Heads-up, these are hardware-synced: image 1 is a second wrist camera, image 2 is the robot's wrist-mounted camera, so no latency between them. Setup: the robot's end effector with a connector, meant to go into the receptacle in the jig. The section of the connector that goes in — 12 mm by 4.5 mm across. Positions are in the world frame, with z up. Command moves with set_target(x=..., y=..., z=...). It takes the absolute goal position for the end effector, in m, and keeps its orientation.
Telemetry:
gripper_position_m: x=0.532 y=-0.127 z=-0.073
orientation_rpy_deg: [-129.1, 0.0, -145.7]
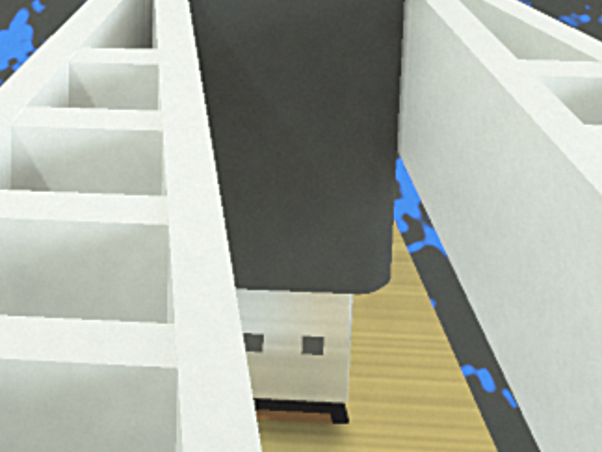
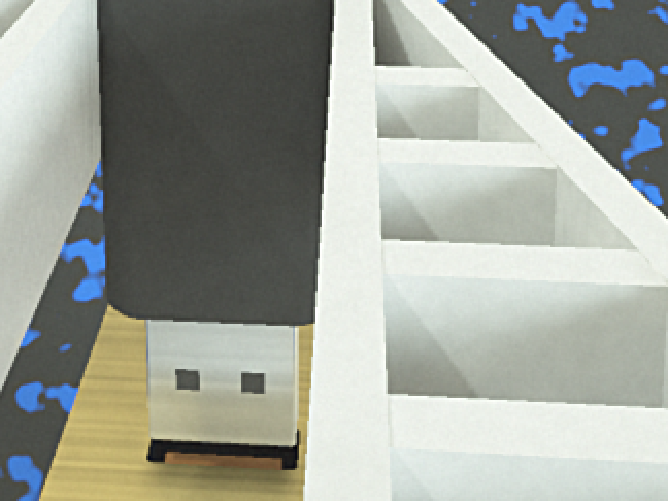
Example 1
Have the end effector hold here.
set_target(x=0.532, y=-0.127, z=-0.073)
